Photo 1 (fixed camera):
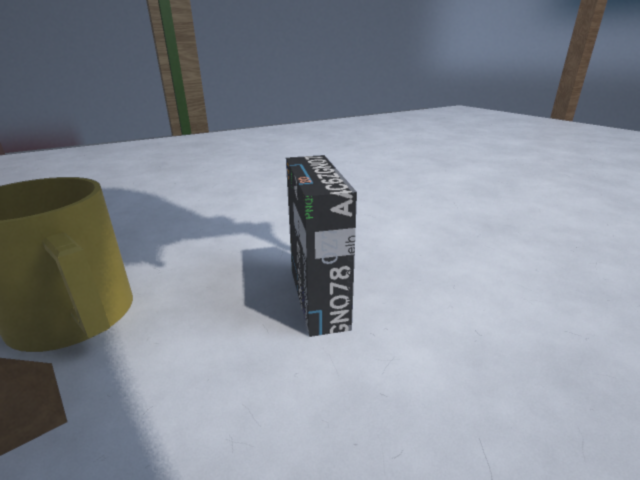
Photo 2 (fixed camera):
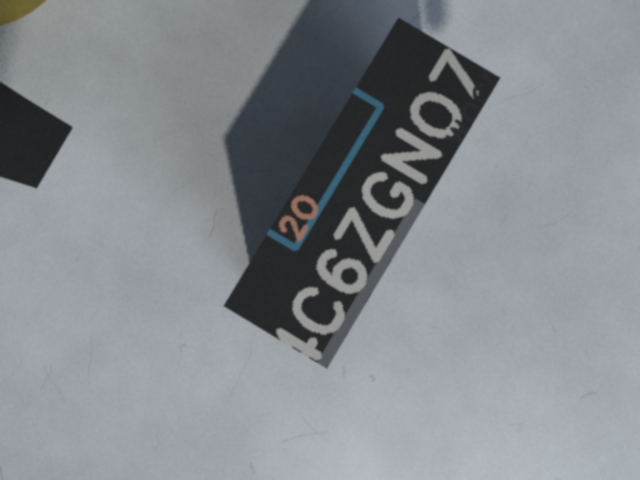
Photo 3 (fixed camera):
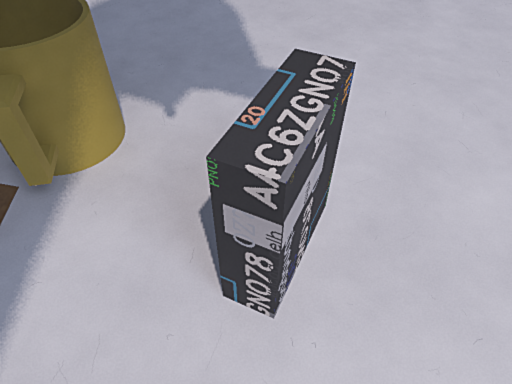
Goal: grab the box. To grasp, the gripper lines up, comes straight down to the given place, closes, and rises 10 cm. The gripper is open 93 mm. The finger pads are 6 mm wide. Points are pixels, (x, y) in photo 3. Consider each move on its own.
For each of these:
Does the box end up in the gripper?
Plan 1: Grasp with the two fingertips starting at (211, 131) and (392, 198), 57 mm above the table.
Yes
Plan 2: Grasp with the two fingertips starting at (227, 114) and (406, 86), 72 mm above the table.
No
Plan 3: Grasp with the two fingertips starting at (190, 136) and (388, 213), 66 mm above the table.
Yes
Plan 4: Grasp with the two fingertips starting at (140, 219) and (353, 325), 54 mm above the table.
No
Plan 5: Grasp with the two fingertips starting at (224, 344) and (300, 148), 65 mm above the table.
No
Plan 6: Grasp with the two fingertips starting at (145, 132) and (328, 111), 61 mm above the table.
No
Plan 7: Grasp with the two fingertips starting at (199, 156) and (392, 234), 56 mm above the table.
Yes
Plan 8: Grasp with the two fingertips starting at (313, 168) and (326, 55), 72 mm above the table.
No
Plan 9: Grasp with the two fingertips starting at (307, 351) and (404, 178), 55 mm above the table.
No
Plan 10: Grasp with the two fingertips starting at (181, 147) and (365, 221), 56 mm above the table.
Yes
